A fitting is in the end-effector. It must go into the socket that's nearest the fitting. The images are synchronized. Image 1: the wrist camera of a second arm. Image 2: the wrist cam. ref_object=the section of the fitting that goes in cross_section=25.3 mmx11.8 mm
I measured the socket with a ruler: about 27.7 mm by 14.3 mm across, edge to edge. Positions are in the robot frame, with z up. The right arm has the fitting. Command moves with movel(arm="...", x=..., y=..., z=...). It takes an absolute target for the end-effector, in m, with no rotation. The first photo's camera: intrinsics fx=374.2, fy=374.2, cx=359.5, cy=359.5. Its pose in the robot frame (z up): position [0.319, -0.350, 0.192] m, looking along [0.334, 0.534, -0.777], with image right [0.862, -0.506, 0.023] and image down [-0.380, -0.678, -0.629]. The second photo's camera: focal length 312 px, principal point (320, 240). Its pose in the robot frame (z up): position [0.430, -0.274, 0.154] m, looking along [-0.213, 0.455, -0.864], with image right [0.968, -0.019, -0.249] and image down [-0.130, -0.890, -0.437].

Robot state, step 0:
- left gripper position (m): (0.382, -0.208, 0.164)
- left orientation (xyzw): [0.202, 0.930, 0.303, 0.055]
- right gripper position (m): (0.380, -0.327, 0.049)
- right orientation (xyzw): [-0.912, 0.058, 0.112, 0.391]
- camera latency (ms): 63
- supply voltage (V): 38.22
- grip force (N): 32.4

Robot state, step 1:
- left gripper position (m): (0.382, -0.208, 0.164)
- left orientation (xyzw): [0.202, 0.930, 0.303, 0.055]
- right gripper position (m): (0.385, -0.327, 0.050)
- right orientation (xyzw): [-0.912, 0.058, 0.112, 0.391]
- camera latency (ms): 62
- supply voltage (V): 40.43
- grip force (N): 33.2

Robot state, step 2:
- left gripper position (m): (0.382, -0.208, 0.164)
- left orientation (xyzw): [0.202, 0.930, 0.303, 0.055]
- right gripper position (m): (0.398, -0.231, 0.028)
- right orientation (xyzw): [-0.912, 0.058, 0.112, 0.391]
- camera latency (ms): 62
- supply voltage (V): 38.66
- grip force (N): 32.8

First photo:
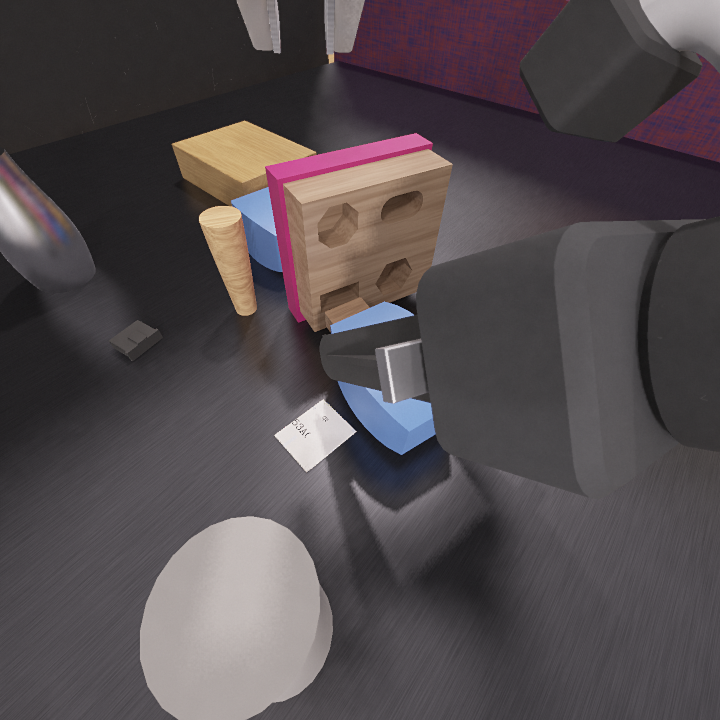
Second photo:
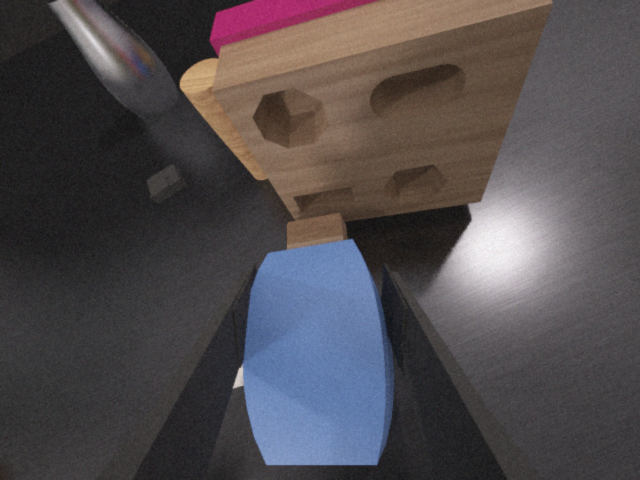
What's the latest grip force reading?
32.8 N
